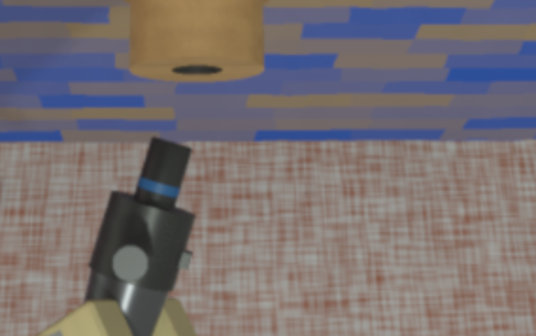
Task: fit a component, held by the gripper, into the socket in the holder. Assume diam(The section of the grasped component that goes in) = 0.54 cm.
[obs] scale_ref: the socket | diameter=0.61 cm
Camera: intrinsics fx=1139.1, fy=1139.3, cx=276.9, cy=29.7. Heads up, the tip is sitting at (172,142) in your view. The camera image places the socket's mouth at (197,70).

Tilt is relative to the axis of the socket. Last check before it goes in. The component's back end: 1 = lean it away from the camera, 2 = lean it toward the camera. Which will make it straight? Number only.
2
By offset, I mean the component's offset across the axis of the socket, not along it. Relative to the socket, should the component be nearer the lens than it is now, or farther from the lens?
Nearer
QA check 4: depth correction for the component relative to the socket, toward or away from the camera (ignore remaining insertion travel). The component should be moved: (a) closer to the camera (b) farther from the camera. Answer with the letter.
a
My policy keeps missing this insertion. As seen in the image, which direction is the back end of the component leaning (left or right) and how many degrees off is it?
Left, 17.0 degrees
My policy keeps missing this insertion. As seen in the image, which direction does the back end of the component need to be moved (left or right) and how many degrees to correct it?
Right, 17.0 degrees
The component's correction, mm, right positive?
3.0 mm
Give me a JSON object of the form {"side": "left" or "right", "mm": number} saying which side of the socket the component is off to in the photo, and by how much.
{"side": "left", "mm": 3.0}
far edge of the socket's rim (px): (196,74)
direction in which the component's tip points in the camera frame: [0.29, -0.95, 0.09]
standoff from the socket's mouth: 7.4 mm
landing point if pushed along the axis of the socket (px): (172,84)
